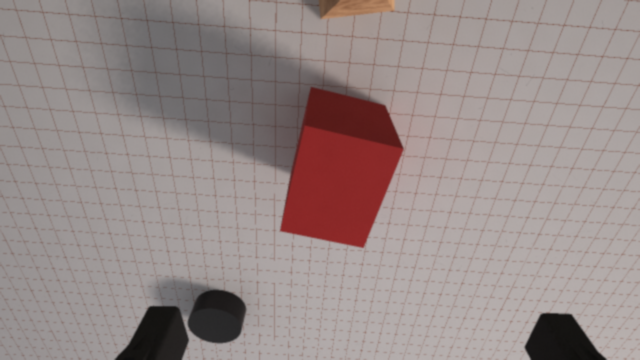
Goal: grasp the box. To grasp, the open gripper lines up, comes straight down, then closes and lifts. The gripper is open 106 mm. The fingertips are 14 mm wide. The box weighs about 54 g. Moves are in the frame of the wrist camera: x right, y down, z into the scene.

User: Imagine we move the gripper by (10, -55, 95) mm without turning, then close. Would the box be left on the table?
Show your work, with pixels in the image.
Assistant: Open fingertips: (265, 161) and (448, 163)
Their height above the table: 41 mm
Way in: clear.
The fingers overlap it by 24 mm from their tips.
Width at the pads: 53 mm
Once gripped, the pads press on it about 10° from head-on.
Weight: about 54 g
Center of mass: (336, 163), 5 mm horizontally from the middle of where it's gripped
The pads can hold that.
Answer: No
